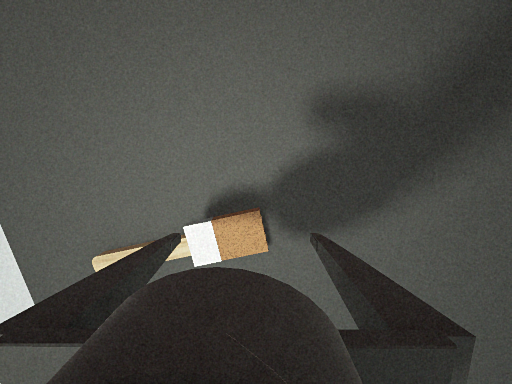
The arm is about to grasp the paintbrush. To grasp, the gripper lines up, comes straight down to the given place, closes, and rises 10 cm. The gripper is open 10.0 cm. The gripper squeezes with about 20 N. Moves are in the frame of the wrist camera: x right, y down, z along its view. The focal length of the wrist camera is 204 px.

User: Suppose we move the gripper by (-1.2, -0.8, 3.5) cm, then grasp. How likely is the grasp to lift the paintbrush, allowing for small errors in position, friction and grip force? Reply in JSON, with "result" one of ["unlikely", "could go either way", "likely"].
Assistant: {"result": "could go either way"}

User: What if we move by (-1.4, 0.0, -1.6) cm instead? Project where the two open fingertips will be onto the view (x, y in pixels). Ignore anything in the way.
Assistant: (152, 242) and (296, 242)

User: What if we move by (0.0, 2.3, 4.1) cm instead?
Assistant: (196, 251) and (299, 251)
